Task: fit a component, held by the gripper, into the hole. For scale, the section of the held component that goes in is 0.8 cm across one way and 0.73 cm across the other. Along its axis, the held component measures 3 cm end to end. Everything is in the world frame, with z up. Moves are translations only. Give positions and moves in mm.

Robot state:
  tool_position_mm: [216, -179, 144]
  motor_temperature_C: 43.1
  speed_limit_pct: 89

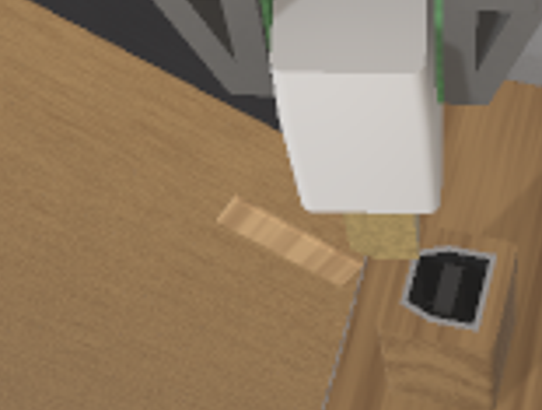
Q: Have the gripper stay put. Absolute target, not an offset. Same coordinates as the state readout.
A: [216, -179, 144]
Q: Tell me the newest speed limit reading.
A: 89%
